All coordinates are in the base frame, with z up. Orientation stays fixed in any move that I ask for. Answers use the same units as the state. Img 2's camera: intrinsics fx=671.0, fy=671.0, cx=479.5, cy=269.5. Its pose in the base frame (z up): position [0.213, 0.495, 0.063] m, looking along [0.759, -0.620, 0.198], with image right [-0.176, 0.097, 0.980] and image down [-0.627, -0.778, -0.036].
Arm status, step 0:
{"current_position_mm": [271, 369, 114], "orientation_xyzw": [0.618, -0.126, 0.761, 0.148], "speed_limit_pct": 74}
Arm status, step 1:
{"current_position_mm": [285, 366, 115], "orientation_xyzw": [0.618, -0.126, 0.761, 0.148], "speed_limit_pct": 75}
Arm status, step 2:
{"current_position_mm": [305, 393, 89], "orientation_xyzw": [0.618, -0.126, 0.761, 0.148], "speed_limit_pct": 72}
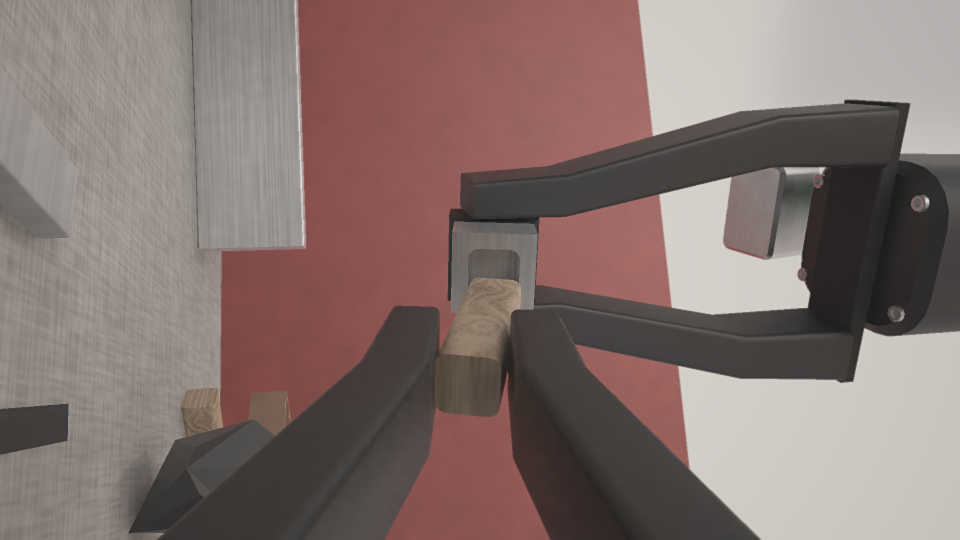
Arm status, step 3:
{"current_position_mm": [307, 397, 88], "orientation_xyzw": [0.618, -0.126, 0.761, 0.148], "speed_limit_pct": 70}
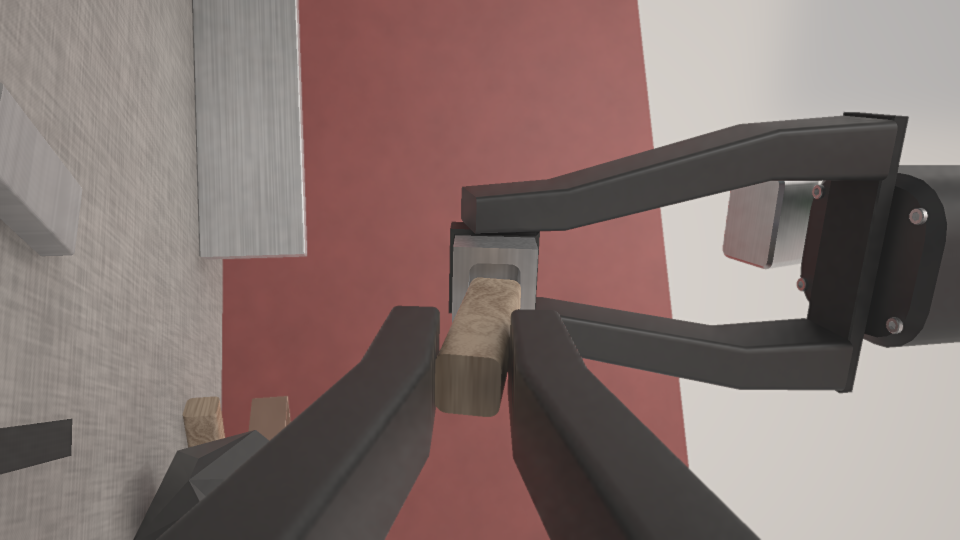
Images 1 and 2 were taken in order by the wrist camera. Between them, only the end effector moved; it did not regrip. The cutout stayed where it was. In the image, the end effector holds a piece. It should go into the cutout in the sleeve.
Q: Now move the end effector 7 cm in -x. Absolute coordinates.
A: [237, 397, 88]

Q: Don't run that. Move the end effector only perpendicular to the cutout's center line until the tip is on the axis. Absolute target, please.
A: [307, 397, 88]

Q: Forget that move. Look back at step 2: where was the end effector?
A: [305, 393, 89]

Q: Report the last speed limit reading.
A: 70%
